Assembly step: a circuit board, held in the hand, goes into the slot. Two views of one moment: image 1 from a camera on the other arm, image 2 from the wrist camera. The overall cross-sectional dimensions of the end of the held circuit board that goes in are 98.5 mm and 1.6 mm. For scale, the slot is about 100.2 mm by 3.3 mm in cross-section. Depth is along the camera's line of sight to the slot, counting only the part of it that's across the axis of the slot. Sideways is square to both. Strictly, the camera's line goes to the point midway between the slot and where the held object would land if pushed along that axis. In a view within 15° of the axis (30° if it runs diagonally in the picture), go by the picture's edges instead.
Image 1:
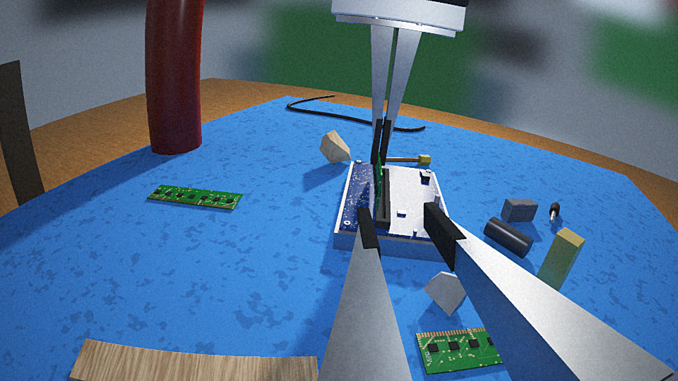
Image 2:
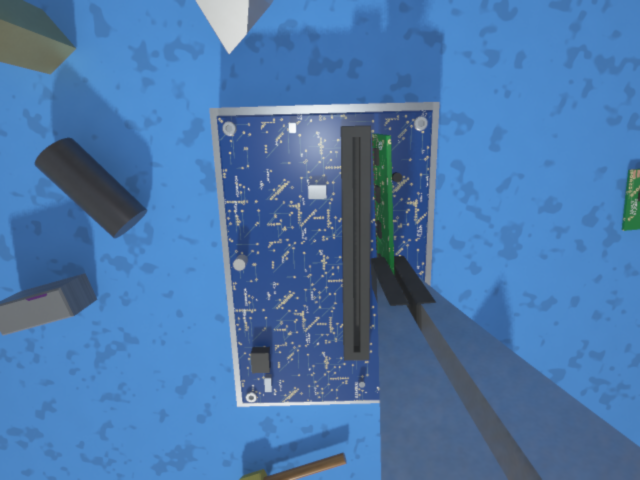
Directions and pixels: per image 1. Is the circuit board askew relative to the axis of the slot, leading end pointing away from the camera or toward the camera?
Toward
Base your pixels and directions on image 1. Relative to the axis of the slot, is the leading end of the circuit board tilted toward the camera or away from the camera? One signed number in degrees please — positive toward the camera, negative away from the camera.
2
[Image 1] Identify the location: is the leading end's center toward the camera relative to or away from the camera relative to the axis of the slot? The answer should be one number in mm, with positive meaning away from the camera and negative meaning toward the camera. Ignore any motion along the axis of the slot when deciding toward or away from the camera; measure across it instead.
-2.5
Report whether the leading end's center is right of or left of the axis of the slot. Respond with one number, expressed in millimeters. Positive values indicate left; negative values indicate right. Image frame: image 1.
8.7
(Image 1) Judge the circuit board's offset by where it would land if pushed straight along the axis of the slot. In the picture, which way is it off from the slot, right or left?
left
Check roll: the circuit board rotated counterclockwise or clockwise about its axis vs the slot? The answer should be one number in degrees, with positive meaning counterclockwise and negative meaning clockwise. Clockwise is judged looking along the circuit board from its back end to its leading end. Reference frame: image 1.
3
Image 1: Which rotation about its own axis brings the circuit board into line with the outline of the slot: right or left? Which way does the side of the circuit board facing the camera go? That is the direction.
Left
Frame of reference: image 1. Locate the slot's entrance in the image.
(383, 190)
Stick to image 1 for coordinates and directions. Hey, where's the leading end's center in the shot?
(374, 185)
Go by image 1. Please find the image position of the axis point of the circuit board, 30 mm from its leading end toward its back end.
(378, 154)
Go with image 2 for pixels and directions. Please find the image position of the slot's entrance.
(356, 252)
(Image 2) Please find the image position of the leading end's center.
(378, 250)
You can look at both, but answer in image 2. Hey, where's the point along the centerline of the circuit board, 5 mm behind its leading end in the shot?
(380, 254)
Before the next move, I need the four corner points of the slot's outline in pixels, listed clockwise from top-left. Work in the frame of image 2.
(352, 139), (360, 139), (360, 350), (353, 350)
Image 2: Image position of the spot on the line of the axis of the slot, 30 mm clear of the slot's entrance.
(364, 275)
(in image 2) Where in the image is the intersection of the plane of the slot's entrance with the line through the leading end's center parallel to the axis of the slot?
(376, 247)
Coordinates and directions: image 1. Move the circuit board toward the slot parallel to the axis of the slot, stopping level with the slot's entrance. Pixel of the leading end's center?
(374, 190)
